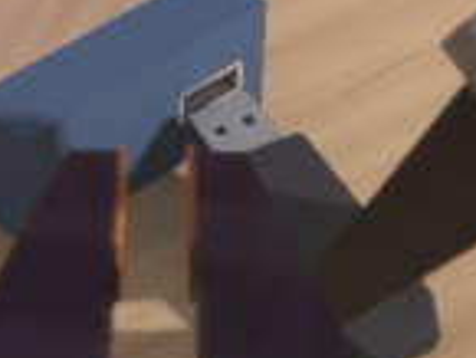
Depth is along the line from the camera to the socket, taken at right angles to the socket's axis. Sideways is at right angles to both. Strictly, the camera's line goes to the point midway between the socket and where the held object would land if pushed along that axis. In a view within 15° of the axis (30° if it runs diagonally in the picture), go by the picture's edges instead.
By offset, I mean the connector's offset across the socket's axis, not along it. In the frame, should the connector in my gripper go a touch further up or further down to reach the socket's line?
up

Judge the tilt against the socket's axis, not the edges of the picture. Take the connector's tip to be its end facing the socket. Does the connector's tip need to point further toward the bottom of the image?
Yes

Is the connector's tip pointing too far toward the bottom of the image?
No

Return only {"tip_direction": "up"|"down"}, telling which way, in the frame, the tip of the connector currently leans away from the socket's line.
{"tip_direction": "up"}
